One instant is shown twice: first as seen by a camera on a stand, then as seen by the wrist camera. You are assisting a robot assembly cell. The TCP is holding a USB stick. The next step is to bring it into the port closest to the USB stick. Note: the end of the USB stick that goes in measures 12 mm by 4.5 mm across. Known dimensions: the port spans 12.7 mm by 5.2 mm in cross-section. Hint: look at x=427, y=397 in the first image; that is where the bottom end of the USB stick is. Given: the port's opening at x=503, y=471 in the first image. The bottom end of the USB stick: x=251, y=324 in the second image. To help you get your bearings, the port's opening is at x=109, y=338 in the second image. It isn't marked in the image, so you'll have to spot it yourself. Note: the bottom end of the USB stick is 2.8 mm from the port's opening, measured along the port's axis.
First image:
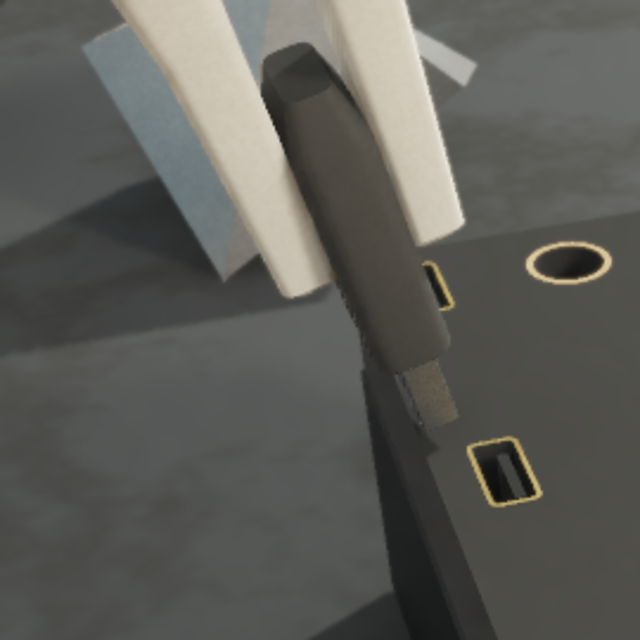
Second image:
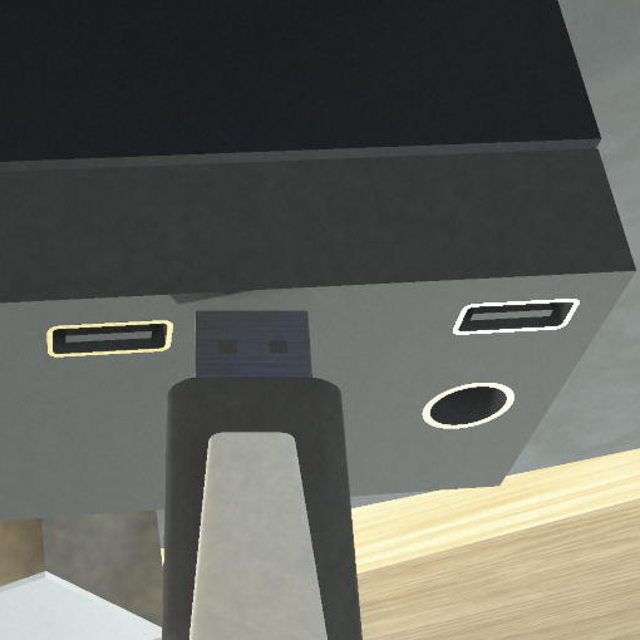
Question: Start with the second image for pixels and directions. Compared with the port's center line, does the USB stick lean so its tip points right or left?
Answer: Right

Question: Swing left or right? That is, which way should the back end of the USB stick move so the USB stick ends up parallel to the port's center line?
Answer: Right

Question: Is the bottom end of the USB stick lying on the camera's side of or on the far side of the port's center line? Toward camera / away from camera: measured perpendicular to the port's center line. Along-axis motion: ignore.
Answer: Camera's side

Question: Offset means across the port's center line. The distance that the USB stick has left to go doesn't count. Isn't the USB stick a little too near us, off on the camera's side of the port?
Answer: Yes

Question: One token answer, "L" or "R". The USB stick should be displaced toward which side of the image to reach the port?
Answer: L

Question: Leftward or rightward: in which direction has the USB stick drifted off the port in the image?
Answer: Rightward

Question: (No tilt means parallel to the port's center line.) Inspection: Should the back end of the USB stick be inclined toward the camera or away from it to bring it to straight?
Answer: The back end should be inclined 13.6° away from the camera.

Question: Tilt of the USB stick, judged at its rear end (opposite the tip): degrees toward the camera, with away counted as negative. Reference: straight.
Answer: 13.6°

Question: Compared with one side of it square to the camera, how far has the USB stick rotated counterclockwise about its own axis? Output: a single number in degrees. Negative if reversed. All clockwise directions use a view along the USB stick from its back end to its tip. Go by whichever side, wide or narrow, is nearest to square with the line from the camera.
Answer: -3.2

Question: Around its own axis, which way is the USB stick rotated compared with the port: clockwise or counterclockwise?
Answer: Counterclockwise

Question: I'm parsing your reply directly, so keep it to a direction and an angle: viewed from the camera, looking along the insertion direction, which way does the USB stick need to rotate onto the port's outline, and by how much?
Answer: clockwise 4.2°
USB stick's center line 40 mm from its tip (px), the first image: x=322, y=135
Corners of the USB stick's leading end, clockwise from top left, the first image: x=396, y=376, x=429, y=362, x=460, y=419, x=425, y=434
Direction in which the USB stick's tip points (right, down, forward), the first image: [0.16, 0.65, 0.75]
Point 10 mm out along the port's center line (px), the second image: x=118, y=416
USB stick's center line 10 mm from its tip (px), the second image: x=253, y=392
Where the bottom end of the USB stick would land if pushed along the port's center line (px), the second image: x=247, y=302
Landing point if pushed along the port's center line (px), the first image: x=430, y=416

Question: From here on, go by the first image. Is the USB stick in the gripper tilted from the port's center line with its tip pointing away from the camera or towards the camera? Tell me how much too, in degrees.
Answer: Away, 10.1°

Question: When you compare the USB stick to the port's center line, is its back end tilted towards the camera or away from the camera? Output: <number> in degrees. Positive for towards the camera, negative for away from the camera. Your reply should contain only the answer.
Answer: 10.1
